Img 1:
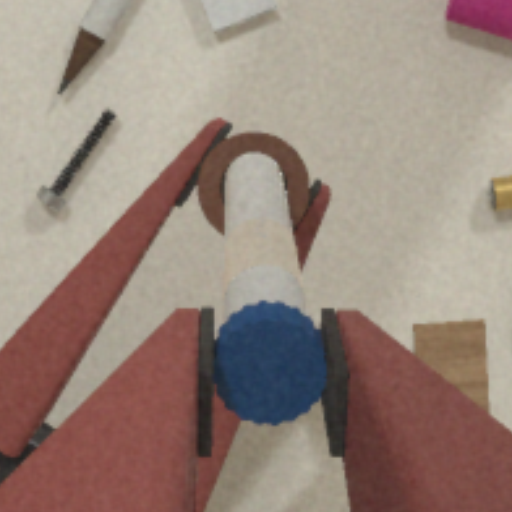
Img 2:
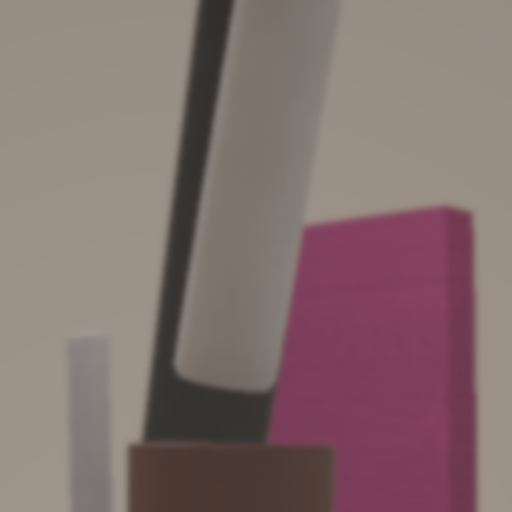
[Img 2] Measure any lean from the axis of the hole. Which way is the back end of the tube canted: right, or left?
It's canted right.
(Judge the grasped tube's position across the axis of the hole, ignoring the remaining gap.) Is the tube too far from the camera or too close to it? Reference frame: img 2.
Too far from the camera, by 1.5 mm.
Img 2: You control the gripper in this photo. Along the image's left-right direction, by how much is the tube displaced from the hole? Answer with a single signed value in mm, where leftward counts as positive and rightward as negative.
+0.9 mm
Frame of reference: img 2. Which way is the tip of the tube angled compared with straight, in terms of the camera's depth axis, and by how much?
Away from the camera, 11°
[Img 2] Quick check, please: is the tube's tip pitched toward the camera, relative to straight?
No
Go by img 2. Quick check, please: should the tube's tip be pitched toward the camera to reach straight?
Yes
